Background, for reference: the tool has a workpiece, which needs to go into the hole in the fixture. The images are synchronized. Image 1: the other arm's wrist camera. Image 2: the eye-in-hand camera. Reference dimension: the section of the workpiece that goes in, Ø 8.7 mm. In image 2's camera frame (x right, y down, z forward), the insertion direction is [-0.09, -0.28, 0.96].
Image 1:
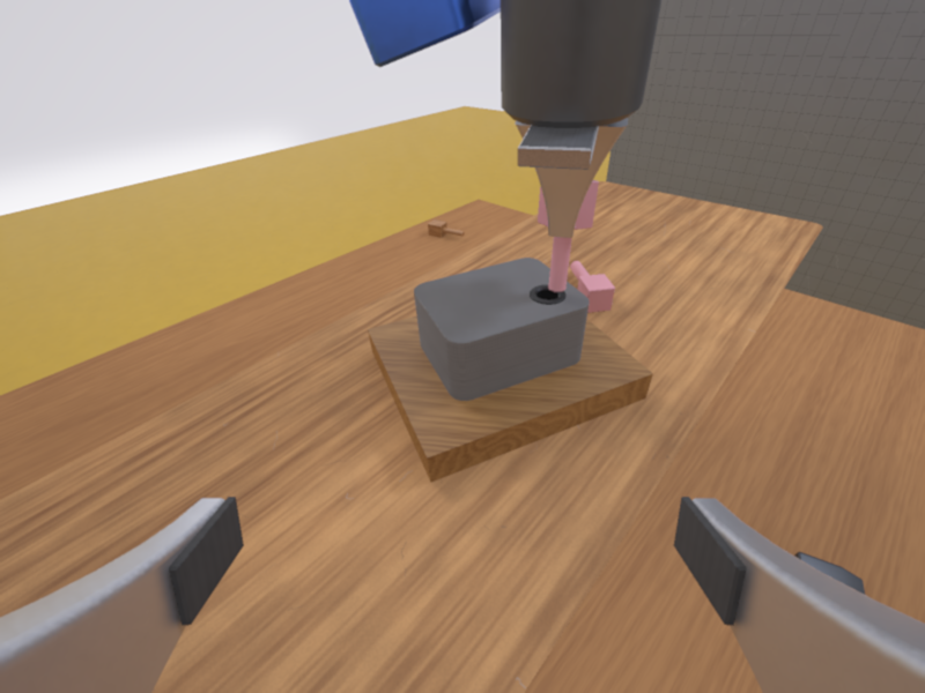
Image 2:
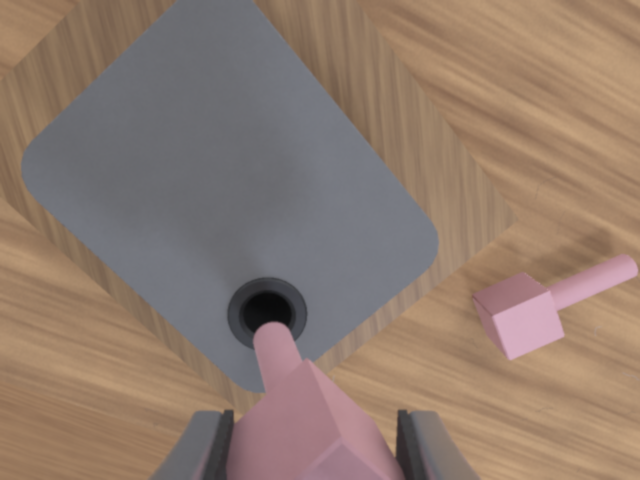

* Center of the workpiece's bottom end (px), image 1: (556, 289)
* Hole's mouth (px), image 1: (547, 293)
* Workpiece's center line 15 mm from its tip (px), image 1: (560, 260)
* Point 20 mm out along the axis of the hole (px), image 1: (550, 257)
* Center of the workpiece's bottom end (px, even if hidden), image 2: (272, 338)
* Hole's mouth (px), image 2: (267, 316)
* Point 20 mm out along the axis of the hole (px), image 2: (266, 360)
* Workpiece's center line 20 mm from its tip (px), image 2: (287, 386)
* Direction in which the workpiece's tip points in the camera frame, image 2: [-0.24, -0.27, 0.93]
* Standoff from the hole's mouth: 0.25 cm
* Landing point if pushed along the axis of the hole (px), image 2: (272, 333)
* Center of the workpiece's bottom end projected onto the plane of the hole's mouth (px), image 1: (556, 293)
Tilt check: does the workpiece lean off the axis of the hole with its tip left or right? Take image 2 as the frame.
Left
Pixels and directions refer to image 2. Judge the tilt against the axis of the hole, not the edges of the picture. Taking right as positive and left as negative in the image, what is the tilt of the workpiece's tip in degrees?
-9°
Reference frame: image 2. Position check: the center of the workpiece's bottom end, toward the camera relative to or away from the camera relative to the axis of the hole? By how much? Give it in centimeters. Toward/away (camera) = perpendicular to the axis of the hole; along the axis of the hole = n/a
Away, 0.43 cm
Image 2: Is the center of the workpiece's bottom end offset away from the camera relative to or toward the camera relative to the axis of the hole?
Away
